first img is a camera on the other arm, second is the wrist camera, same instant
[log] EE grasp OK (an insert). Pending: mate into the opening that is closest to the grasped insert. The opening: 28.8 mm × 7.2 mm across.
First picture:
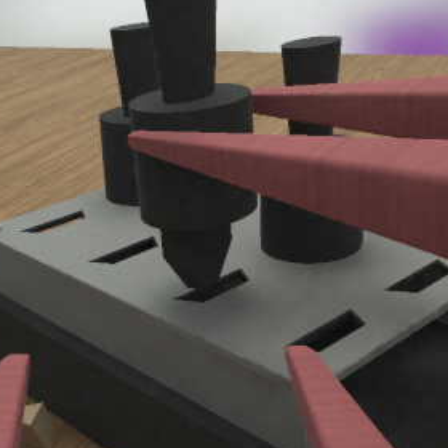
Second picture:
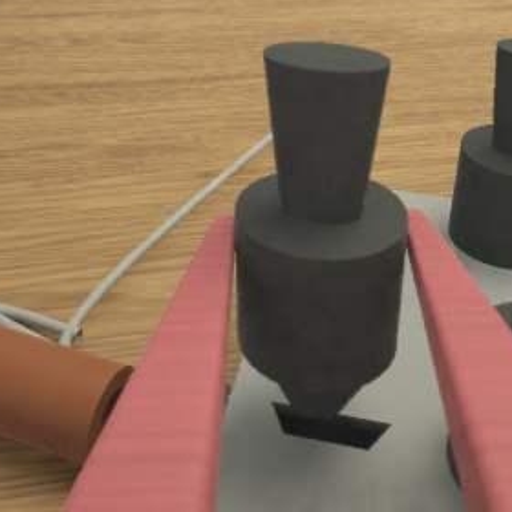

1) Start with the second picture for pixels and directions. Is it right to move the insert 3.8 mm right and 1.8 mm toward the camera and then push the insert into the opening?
No. Roll the insert 3° counterclockwise, as seen from its top. Then make that move, and push it straight in.
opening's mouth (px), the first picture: (217, 287)
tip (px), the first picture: (205, 282)
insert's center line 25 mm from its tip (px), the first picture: (199, 209)
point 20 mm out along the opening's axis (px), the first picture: (215, 229)
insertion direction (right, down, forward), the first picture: [0.07, 0.94, 0.33]
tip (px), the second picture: (313, 412)
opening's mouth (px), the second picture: (328, 426)
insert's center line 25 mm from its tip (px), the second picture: (316, 335)
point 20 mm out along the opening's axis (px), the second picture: (332, 368)
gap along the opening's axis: 2.6 mm
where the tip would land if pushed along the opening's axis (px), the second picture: (313, 419)
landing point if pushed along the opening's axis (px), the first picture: (205, 290)
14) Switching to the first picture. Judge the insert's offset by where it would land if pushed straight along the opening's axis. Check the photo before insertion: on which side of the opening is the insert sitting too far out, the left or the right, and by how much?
The left, 3.8 mm
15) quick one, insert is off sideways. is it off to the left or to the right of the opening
to the left
